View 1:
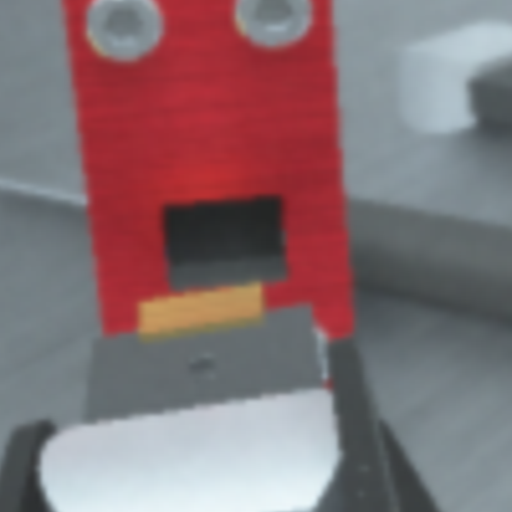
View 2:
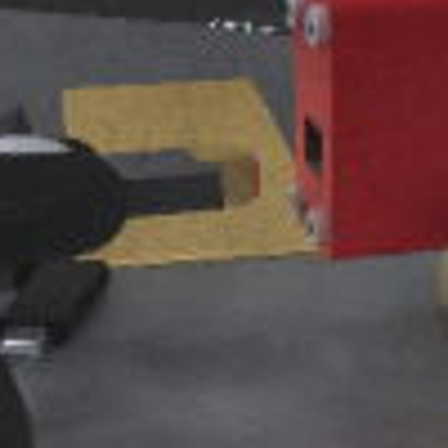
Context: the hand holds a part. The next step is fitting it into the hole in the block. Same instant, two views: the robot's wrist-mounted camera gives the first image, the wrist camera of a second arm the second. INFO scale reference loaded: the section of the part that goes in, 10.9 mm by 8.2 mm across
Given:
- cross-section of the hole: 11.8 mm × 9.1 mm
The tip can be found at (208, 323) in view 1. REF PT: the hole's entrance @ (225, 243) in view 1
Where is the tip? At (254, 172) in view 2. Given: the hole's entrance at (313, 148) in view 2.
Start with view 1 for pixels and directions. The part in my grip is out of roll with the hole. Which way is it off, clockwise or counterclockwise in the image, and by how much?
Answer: Counterclockwise, by 4°.
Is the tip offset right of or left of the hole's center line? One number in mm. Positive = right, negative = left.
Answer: -1.8
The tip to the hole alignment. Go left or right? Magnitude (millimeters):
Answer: Right, 1.8 mm
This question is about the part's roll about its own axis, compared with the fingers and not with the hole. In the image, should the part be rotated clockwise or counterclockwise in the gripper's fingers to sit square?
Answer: counterclockwise
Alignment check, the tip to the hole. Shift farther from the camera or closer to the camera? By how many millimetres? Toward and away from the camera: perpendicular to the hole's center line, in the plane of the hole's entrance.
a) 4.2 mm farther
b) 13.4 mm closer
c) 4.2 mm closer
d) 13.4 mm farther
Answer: c
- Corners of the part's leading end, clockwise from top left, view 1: (159, 299), (246, 285), (256, 346), (170, 359)
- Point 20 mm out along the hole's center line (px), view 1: (227, 319)
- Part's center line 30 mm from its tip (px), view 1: (209, 465)
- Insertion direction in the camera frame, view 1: [-0.01, -0.42, 0.91]
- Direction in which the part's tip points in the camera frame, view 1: [-0.01, -0.42, 0.91]
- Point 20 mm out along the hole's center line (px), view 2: (198, 158)
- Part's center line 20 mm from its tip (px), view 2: (139, 183)
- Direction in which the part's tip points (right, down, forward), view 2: [0.97, -0.11, 0.20]
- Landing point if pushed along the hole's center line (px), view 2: (310, 167)
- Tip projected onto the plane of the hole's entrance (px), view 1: (207, 284)
